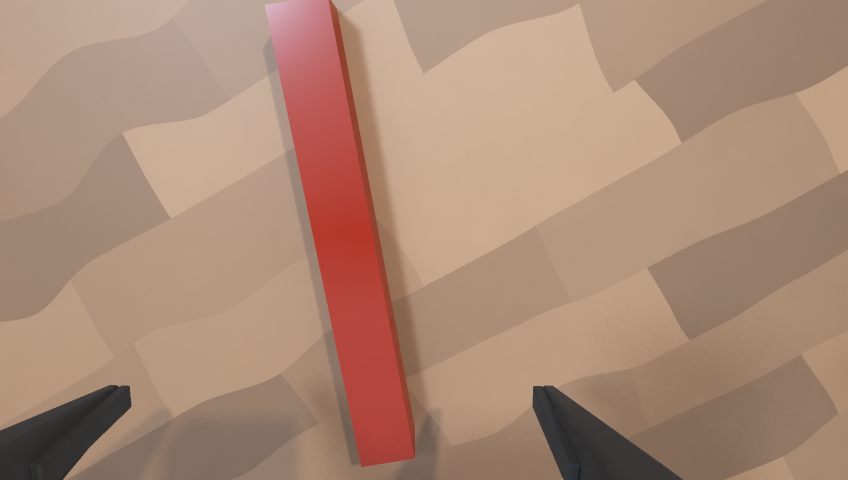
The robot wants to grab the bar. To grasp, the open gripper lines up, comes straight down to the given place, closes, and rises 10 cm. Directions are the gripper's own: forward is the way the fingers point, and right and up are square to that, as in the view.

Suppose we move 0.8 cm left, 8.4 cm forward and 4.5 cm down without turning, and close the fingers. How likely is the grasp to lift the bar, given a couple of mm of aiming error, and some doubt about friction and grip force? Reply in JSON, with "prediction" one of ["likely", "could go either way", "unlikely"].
{"prediction": "likely"}

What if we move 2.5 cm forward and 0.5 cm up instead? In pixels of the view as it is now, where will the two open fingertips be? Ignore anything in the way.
(171, 341) and (516, 342)

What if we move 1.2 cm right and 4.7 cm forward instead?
(236, 331) and (539, 331)

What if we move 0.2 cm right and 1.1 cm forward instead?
(159, 376) and (531, 376)

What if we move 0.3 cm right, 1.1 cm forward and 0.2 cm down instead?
(164, 383) and (535, 383)

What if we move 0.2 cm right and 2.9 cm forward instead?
(185, 352) and (520, 352)

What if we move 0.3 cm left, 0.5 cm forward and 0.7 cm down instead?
(129, 412) and (514, 412)

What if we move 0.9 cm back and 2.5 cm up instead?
(103, 310) and (544, 311)
